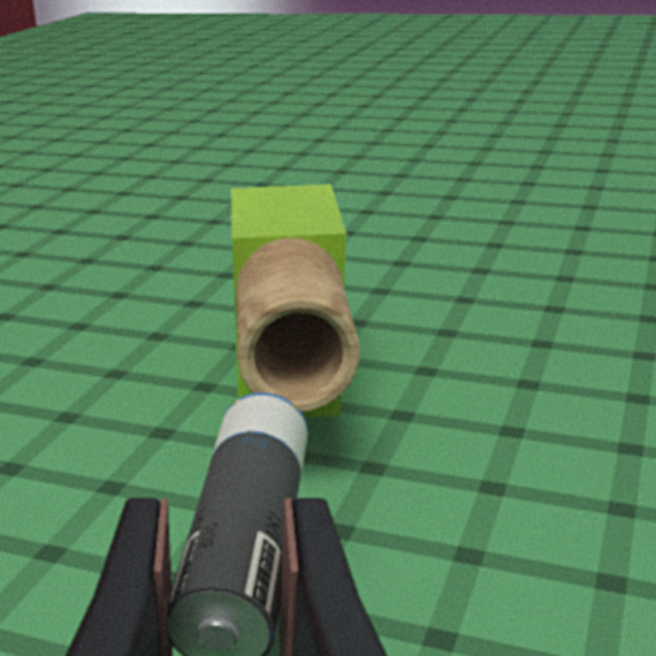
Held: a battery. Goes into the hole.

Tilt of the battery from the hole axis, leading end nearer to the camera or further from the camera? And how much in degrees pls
1° nearer
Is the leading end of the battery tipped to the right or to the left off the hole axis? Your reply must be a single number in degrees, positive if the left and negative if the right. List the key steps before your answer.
Leading end at (264, 430)
50 mm back along its center line: (218, 631)
If it were straight, that would be at (277, 623)
The difference has a component of 60.5 px to the left
At about 7.99 px/mm, that's 60.5 / 7.99 = 7.6 mm
Its tail end leans asin(7.6 / 50) = 9° that way, so its leading end points to the right
Final answer: -9
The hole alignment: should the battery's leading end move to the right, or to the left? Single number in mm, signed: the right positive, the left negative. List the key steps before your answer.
Leading end at (264, 430), hole at (298, 357)
Gap along the axis ≈ 28.5 mm
Pushed straight in, it lands at (259, 358)
Its miss has a component of 38.7 px to the left
Scale that way ≈ 5.28 px/mm
Offset = 38.7 / 5.28 = 7.3 mm
Final answer: 7.3
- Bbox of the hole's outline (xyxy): [254, 315, 343, 398]
